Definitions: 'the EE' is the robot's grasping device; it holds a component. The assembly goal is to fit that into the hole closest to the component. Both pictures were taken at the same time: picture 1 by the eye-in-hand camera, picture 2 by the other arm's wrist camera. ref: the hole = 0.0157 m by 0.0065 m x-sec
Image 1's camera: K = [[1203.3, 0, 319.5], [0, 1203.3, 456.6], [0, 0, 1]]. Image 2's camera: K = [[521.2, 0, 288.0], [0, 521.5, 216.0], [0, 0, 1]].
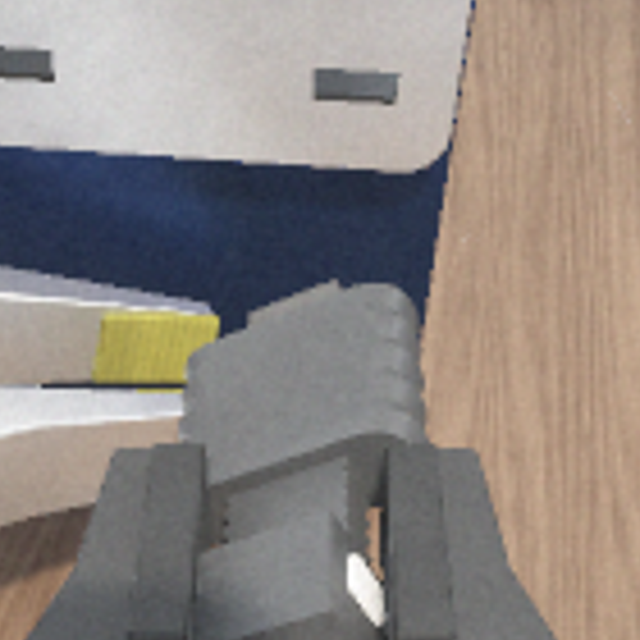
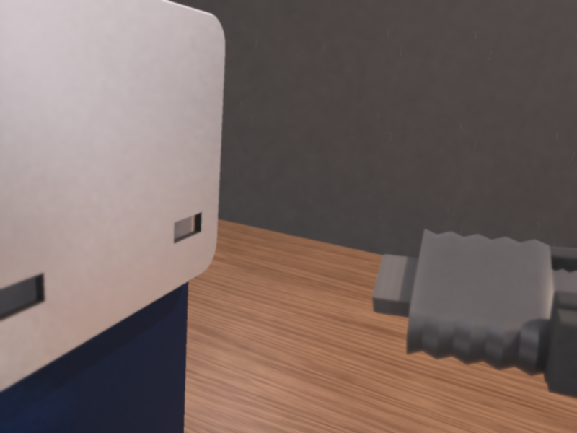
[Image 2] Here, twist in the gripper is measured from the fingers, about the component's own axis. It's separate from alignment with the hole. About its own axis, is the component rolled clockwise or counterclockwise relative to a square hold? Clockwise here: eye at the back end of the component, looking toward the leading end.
Counterclockwise
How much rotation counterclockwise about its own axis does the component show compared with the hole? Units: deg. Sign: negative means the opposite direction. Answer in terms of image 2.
29
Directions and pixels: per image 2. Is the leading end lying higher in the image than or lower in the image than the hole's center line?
Lower
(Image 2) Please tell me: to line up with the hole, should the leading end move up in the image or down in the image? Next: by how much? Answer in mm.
4.8 mm up
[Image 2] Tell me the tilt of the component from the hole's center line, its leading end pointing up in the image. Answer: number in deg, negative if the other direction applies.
-4
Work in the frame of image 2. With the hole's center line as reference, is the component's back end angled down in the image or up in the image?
Up
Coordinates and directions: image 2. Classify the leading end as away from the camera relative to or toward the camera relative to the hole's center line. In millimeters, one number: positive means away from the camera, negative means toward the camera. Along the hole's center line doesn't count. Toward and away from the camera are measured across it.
-6.1
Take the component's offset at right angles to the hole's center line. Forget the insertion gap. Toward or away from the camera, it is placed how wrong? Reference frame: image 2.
Too much toward the camera
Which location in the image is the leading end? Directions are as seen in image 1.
x=300, y=309
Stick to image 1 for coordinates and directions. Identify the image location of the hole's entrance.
x=355, y=86
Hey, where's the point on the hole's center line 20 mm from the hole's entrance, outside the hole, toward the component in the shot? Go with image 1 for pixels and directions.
x=353, y=147
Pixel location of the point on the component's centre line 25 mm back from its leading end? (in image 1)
x=298, y=419
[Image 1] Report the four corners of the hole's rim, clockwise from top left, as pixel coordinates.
x=314, y=67, x=399, y=73, x=395, y=104, x=312, y=99
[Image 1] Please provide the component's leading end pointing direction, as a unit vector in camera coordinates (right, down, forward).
[0.00, -0.70, 0.72]
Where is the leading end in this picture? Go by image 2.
x=378, y=282
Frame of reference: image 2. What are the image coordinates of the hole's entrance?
x=188, y=227
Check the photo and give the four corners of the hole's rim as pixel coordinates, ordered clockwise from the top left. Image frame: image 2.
x=174, y=222, x=201, y=212, x=201, y=231, x=173, y=244
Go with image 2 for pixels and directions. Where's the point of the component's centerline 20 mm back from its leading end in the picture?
x=459, y=293
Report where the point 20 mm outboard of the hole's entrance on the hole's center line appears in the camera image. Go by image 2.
x=247, y=238
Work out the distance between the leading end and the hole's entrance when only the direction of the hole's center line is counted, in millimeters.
60.8
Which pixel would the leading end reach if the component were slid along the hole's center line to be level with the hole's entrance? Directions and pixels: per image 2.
x=174, y=241
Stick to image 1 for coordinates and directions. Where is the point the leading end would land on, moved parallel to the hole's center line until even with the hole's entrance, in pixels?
x=315, y=95
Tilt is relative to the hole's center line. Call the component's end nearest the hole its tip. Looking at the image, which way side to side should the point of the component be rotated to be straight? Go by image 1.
Right
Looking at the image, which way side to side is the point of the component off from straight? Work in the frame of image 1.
Left
